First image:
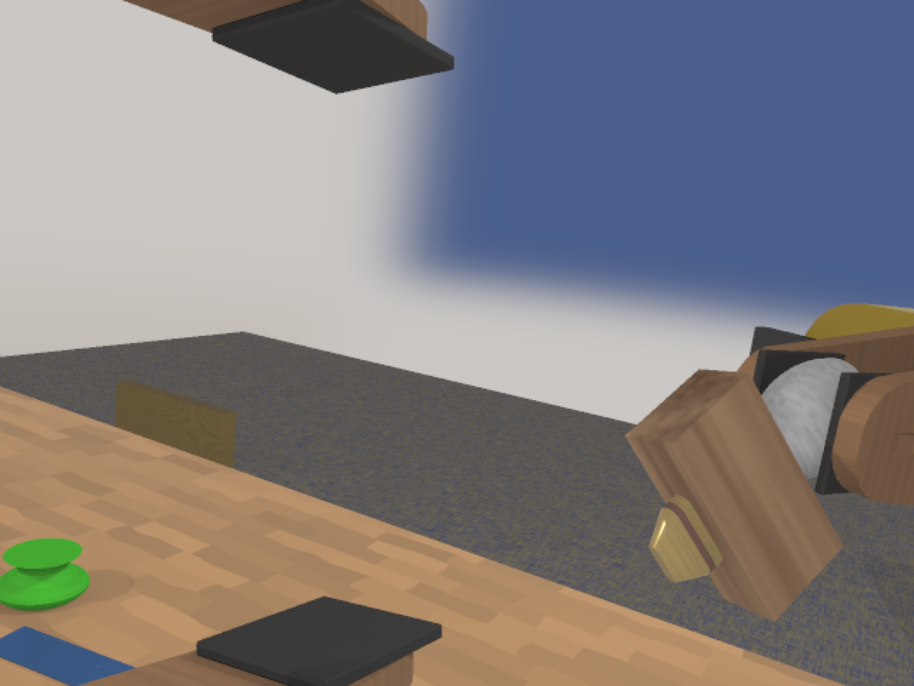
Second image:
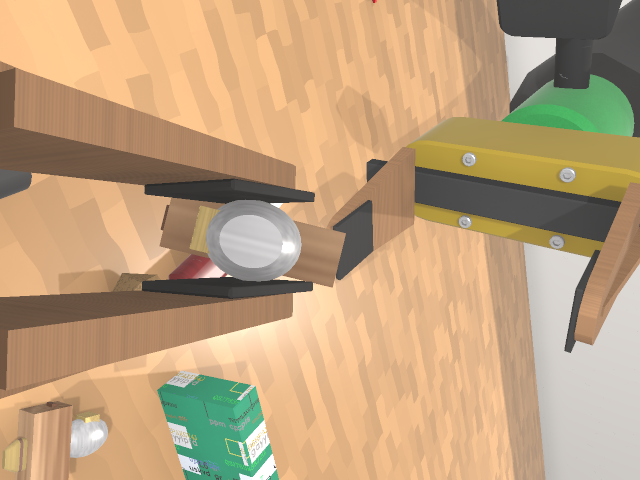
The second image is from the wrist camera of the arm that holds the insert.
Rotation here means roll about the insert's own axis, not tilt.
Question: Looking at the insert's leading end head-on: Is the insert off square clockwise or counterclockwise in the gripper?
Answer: counterclockwise
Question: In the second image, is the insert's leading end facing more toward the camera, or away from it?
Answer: away
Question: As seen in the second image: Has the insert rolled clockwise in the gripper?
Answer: yes
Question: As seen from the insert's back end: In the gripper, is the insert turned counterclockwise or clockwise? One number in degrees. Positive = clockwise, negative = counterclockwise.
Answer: 12.5
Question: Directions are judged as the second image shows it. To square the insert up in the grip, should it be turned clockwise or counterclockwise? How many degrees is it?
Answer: counterclockwise, 12.5 degrees
